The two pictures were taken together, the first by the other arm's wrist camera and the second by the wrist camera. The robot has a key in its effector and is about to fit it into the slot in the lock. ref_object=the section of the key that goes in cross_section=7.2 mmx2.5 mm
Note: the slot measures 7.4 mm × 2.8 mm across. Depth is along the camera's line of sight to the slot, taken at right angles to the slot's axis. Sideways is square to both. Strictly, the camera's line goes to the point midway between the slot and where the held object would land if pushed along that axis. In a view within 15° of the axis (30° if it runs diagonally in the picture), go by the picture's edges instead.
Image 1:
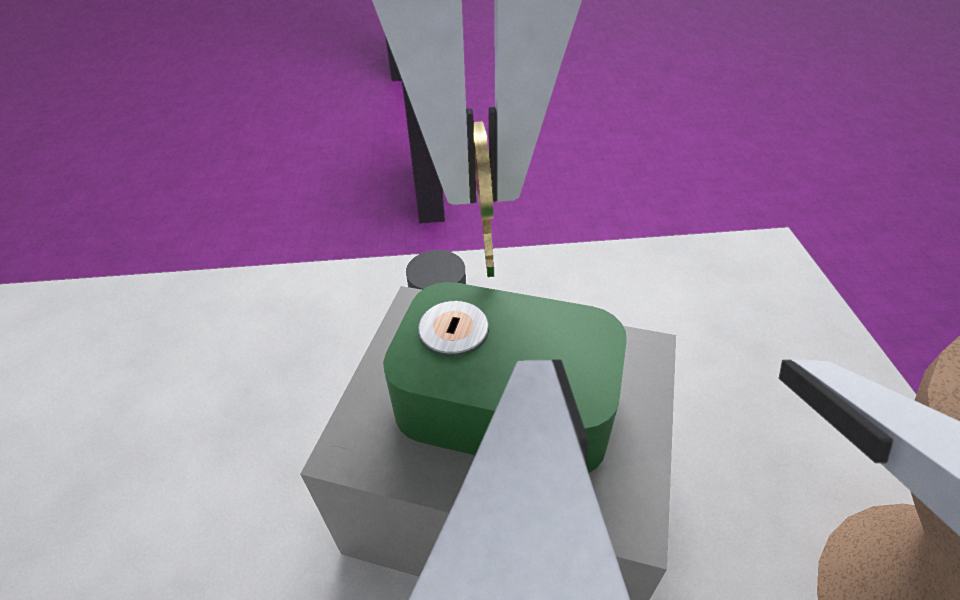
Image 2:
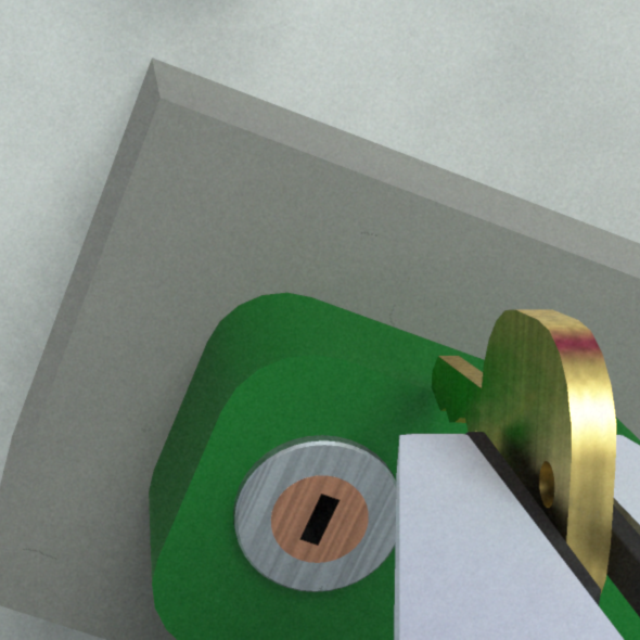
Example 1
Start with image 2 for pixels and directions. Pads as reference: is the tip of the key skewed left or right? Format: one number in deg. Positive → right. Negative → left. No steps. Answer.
3
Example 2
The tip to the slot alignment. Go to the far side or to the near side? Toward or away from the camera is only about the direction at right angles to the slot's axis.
Far side
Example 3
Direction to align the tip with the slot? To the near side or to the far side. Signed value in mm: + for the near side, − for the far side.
-11.8
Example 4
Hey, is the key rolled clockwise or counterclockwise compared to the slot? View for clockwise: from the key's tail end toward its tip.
Counterclockwise
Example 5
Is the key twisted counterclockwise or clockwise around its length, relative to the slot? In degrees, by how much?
Counterclockwise, 20 degrees
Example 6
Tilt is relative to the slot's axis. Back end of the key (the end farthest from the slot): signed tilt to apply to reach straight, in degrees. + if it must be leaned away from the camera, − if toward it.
10°
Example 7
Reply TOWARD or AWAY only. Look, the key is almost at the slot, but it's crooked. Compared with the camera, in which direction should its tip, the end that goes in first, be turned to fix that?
TOWARD
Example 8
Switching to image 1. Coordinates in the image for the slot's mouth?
(453, 325)
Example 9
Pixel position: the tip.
(490, 275)
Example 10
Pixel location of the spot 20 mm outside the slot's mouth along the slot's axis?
(449, 280)
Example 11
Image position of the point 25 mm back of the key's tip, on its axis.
(485, 210)
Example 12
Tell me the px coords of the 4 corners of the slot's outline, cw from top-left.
(452, 316), (460, 318), (454, 334), (445, 332)
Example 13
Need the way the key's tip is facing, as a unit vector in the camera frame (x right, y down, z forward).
[0.08, 0.81, 0.57]
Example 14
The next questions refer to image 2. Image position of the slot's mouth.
(319, 519)
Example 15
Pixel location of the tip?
(441, 379)
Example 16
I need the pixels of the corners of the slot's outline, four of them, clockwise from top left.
(321, 493), (340, 499), (318, 545), (299, 539)
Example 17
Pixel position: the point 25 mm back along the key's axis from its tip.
(496, 425)
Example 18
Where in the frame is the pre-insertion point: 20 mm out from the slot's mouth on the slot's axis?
(347, 601)
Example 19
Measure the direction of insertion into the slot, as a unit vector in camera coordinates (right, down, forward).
[0.00, -0.31, 0.95]
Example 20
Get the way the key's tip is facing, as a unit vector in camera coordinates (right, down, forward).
[0.04, -0.14, 0.99]
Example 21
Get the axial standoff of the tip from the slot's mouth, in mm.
1.4 mm
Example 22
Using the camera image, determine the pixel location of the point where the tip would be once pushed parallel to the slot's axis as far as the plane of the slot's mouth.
(438, 375)
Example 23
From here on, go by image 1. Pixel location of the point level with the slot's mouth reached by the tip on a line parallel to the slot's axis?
(490, 278)
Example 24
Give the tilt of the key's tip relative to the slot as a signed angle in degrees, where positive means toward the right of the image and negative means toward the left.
+3°
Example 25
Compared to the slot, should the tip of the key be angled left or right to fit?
Left.
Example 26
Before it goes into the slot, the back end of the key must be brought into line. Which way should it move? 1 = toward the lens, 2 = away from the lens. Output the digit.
1
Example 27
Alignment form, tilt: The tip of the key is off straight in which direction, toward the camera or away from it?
The tip is off straight by 10° toward the camera.
